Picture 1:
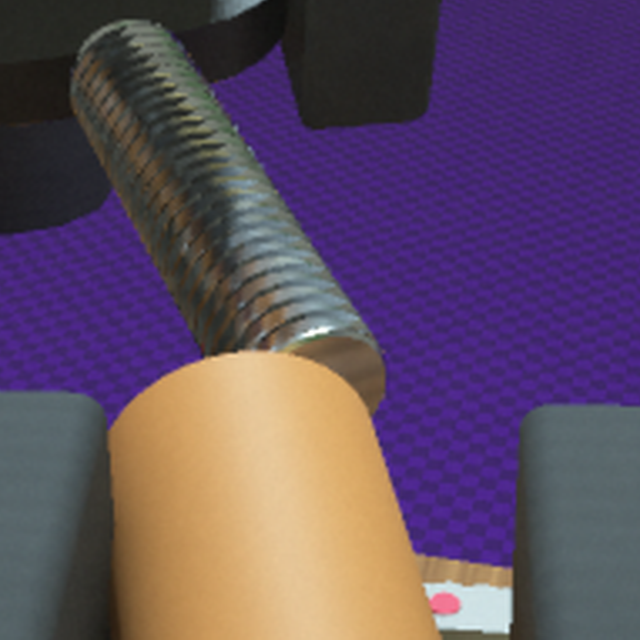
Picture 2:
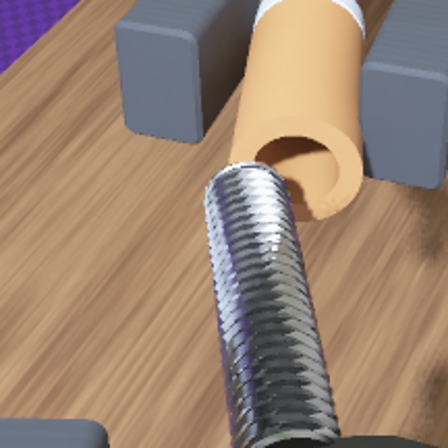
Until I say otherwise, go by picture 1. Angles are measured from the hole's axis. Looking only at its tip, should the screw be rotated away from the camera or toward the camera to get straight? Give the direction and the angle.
Toward the camera, 3°

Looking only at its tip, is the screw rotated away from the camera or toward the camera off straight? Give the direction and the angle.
Away from the camera, 3°

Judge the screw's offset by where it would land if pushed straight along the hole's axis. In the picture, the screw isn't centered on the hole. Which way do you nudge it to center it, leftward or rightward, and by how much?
Leftward, 4.4 mm

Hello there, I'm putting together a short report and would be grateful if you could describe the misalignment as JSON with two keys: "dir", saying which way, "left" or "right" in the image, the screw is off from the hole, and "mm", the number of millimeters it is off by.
{"dir": "right", "mm": 4.4}

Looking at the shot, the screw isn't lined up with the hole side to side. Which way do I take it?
Left

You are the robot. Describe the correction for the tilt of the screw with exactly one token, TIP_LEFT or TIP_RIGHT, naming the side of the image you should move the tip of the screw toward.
TIP_LEFT

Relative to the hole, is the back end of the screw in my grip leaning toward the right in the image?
No
